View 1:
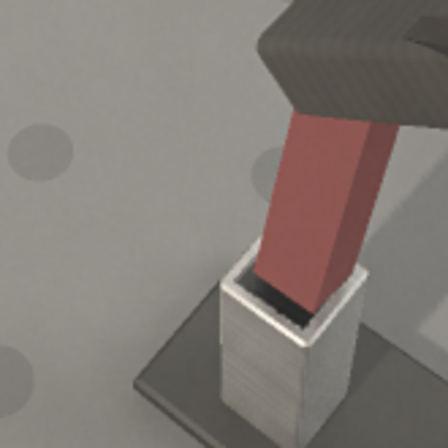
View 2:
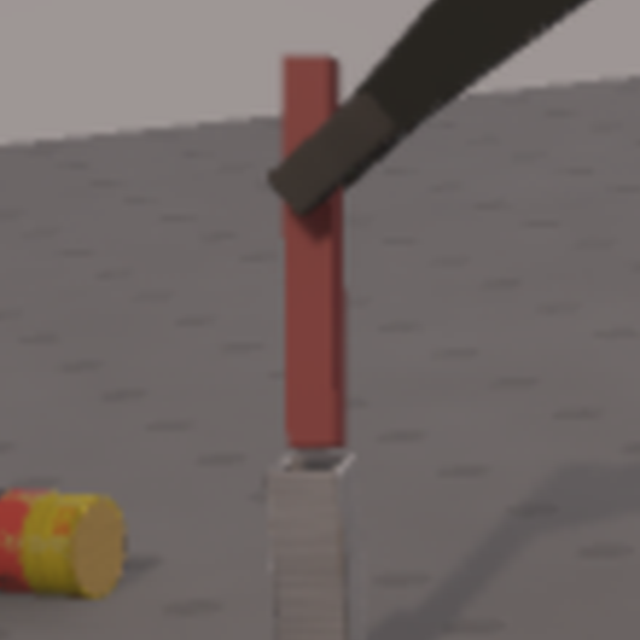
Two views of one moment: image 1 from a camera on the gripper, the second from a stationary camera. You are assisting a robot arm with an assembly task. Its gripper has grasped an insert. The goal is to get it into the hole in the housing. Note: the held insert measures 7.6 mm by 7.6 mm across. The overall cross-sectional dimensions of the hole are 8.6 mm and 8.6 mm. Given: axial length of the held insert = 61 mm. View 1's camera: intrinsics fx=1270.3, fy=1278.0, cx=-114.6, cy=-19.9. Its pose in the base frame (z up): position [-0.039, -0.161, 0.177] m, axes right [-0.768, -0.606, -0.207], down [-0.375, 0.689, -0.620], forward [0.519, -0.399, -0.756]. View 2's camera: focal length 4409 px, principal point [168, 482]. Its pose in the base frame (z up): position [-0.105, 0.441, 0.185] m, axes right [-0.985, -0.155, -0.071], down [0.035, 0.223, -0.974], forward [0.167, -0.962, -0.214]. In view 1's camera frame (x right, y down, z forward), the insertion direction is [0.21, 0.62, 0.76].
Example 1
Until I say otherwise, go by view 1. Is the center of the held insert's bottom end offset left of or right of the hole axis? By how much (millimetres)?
Right, 1.0 mm
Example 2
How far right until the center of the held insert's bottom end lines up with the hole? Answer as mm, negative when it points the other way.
-1.0
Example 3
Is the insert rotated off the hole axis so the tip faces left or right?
Left
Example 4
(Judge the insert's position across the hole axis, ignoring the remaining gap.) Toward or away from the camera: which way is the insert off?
Toward the camera
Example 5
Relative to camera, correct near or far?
Far
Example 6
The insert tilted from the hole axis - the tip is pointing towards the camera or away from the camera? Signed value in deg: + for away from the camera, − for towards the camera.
-15
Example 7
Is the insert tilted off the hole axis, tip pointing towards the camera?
Yes
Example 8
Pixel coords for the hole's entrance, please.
[292, 276]
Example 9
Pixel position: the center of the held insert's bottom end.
[302, 274]
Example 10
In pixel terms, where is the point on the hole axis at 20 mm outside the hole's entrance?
[299, 186]
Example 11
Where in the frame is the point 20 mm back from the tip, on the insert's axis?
[338, 145]
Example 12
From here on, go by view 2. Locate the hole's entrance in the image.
[310, 463]
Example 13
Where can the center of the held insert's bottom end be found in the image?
[317, 448]
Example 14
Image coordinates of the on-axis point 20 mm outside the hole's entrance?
[302, 337]
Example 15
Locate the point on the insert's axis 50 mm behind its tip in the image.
[312, 128]
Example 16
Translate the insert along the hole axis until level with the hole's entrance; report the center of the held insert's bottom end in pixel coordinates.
[318, 463]
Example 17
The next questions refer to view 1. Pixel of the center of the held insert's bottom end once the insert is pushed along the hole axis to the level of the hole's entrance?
[301, 284]
